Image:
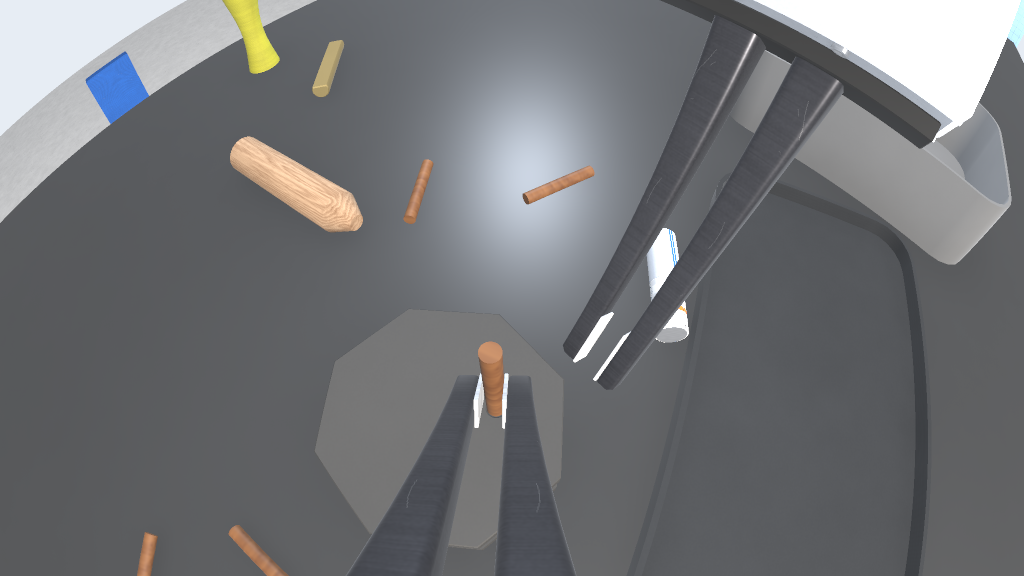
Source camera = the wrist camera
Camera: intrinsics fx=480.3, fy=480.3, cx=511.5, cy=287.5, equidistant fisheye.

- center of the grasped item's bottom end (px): [496, 407]
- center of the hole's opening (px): [496, 407]
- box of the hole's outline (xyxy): [486, 398, 506, 416]
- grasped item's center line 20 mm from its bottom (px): [493, 383]
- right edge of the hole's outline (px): [505, 406]
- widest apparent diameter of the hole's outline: 19 px
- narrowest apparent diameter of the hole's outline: 18 px
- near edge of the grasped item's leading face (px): [497, 416]
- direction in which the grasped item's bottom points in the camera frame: [0.01, 0.56, 0.83]
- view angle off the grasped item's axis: 19.9°
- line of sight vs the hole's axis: 18.8°
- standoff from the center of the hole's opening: 0.21 cm
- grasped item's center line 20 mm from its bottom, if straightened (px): [493, 384]
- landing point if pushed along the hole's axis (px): [496, 409]
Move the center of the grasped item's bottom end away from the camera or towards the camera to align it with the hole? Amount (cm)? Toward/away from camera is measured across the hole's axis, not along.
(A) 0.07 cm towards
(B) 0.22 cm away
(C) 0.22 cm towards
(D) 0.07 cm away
D
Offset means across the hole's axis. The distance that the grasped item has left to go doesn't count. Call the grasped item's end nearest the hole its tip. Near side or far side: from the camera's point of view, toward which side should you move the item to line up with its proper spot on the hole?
Far side
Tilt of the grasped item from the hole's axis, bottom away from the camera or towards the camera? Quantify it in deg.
1.1° towards
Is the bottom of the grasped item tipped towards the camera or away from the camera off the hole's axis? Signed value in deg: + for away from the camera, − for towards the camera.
-1.1
